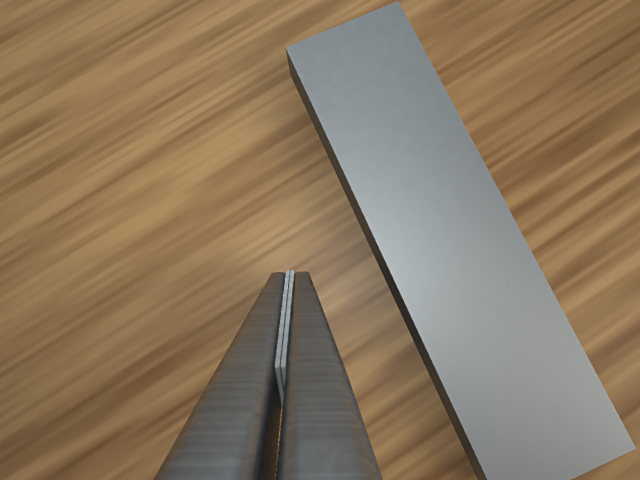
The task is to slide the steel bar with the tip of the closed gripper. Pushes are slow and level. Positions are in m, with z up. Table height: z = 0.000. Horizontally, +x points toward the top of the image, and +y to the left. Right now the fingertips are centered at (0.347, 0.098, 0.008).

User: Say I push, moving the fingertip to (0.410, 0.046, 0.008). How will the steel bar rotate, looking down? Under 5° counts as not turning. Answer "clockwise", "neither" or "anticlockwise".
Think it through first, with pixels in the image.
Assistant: The push goes from (292, 291) to (468, 79).
In the image, it goes mostly up.
The center of mass is at (437, 233).
The push's line passes left of the center of mass.
Pushing up, left of the center of mass, turns it clockwise.
Answer: clockwise

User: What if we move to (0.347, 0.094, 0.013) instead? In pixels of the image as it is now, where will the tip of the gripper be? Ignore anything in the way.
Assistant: (307, 291)

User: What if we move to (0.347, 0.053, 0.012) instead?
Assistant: (462, 291)
